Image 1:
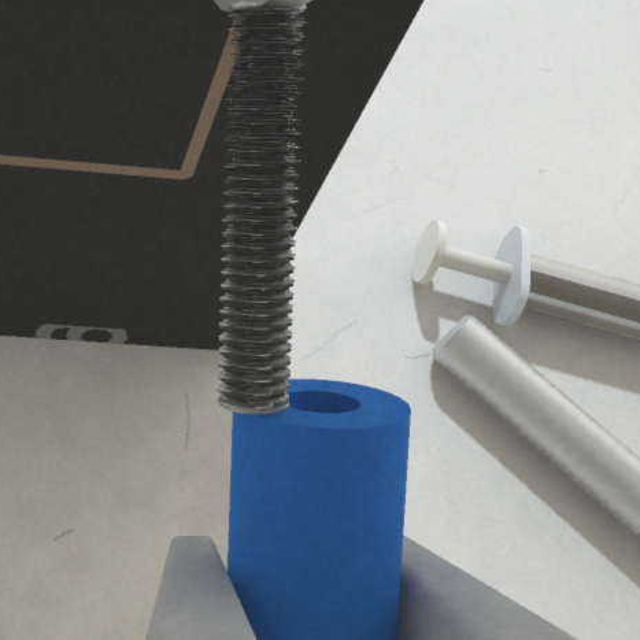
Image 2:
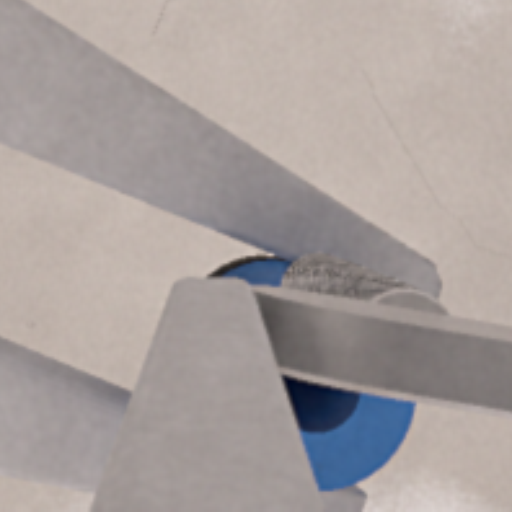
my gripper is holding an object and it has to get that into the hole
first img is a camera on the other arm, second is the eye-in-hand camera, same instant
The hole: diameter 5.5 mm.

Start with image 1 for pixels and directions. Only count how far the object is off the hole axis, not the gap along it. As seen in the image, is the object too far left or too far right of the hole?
Too far left

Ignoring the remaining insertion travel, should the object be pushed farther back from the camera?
Yes.

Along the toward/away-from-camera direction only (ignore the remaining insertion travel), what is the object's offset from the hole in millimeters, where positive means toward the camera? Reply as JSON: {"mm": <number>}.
{"mm": 2.6}

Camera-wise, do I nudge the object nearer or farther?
farther
